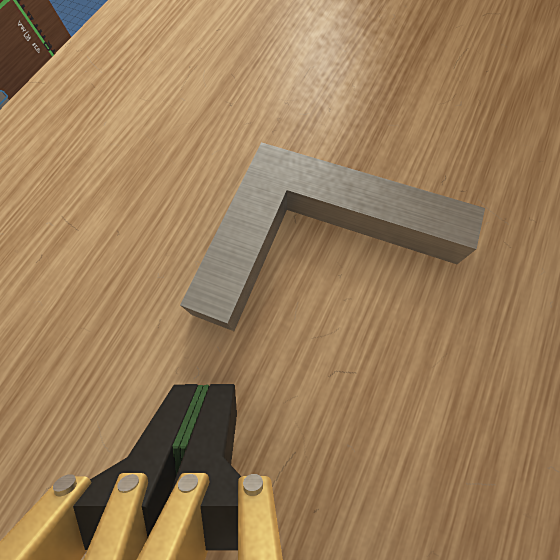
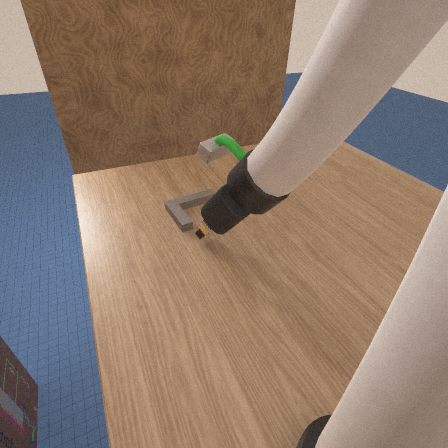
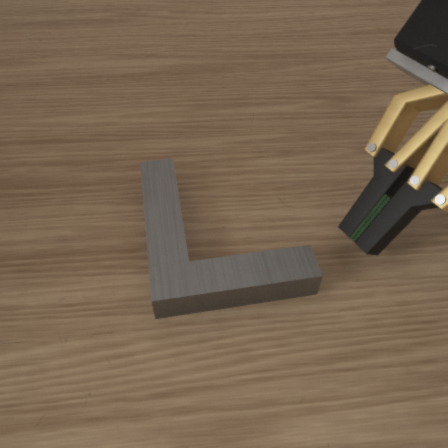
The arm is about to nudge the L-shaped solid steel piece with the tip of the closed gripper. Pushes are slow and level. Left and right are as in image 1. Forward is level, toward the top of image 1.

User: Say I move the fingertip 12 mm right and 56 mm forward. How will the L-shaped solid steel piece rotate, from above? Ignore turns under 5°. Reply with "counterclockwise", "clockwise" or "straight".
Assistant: clockwise

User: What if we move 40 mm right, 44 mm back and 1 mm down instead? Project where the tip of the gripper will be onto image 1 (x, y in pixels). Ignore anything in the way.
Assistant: (320, 547)

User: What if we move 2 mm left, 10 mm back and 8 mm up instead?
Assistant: (190, 433)
